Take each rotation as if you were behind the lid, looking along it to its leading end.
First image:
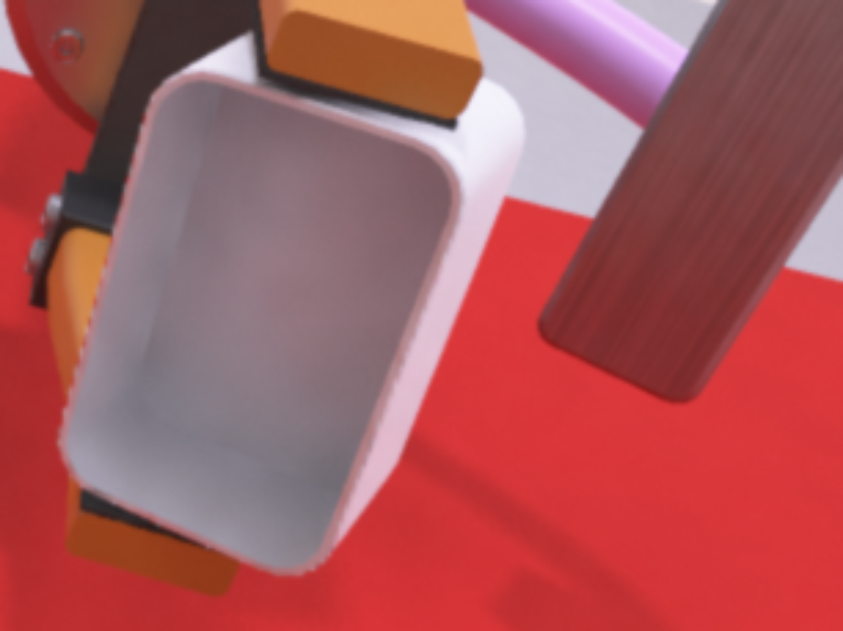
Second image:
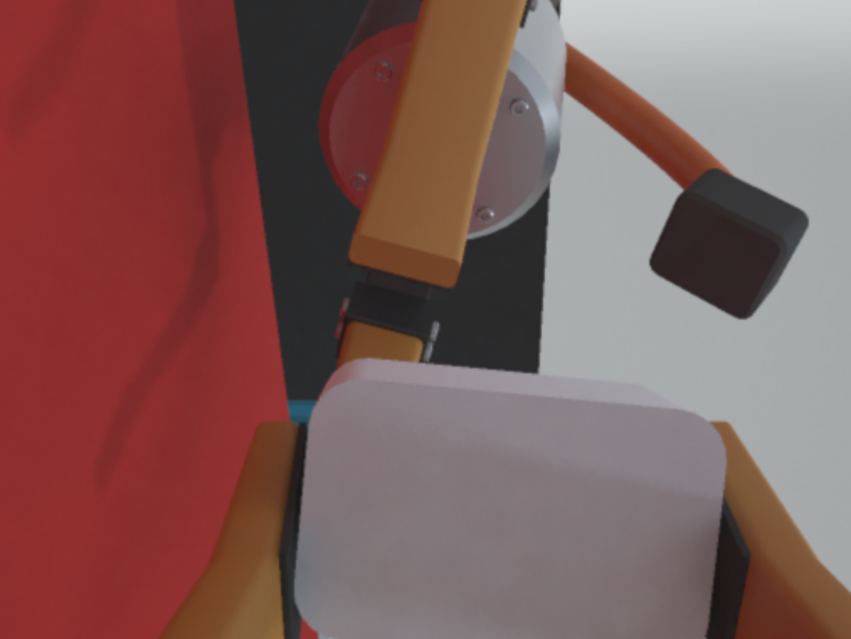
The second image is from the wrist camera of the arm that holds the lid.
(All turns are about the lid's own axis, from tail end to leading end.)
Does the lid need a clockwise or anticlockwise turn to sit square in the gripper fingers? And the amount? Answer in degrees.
5 degrees anticlockwise
